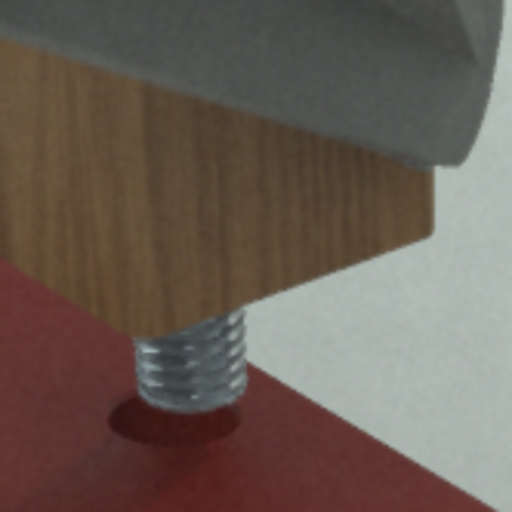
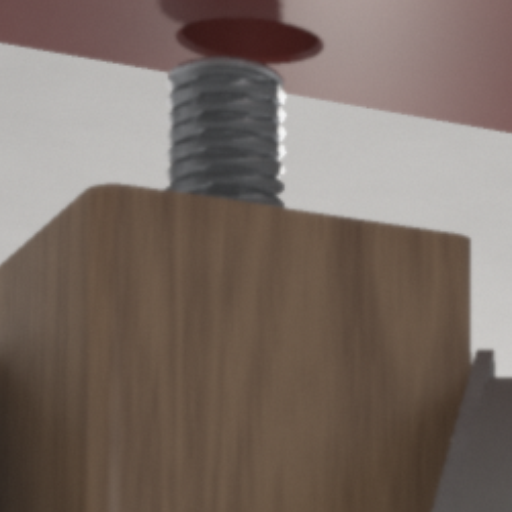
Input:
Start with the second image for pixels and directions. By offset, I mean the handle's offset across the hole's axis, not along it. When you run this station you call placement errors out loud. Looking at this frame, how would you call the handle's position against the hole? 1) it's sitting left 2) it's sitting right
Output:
1
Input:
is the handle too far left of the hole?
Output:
yes
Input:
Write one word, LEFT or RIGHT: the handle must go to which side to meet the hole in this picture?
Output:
RIGHT
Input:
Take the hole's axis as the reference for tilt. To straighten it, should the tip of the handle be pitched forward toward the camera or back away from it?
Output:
The tip should be pitched forward toward the camera.
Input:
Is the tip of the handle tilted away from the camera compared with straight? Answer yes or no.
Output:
yes
